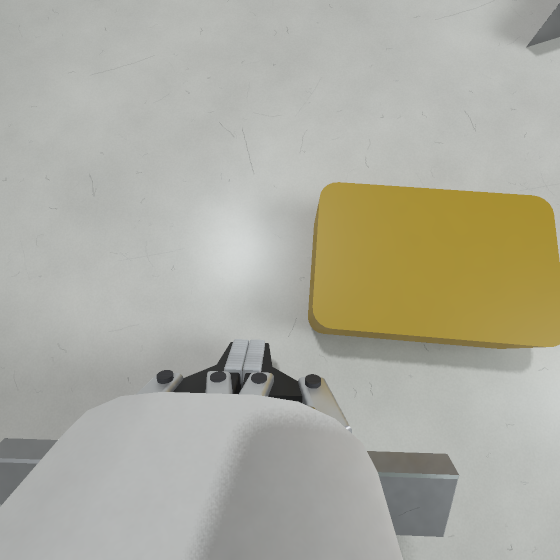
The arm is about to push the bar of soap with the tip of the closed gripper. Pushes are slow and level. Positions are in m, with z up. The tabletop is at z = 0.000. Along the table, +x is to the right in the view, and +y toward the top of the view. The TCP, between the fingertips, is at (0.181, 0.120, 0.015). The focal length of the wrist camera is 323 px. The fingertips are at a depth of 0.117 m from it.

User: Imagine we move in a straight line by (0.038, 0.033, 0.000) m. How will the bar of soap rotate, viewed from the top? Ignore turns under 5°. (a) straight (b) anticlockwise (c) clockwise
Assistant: c

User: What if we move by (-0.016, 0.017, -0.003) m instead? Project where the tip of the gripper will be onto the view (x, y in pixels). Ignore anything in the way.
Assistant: (209, 312)
